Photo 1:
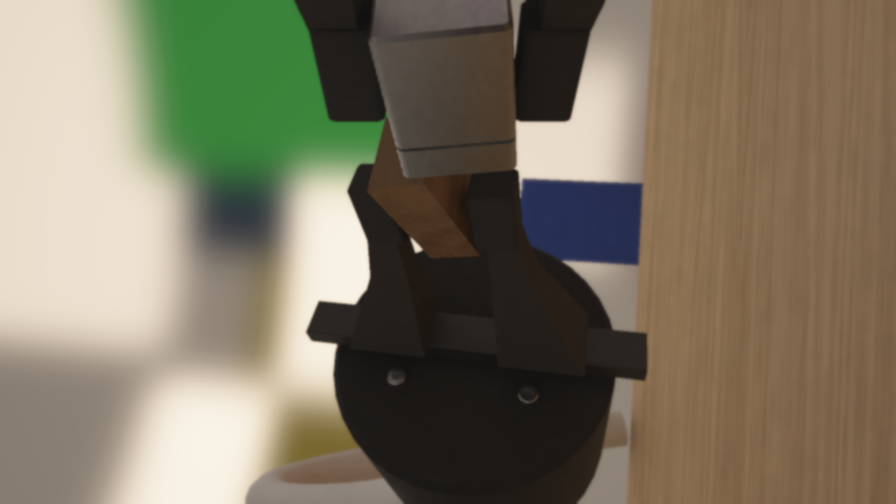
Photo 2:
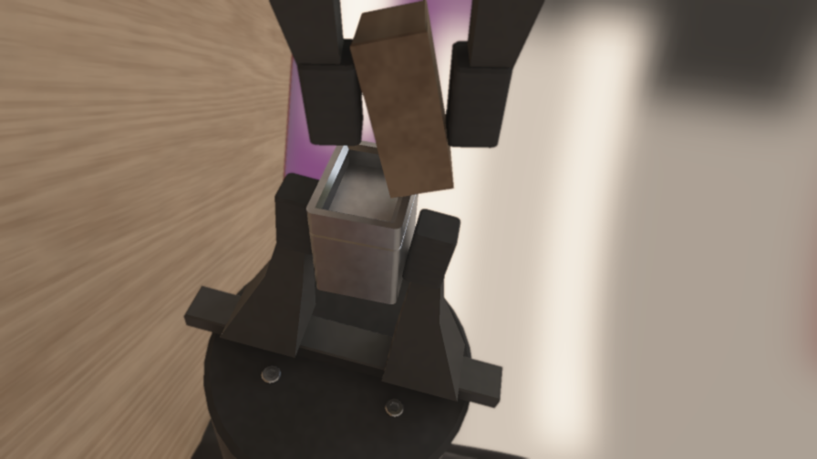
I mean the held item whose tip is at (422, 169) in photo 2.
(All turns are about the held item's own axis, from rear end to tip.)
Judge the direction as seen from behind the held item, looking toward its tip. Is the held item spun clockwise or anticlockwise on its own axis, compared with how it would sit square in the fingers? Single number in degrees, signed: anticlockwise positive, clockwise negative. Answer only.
-1
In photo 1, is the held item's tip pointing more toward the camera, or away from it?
Toward
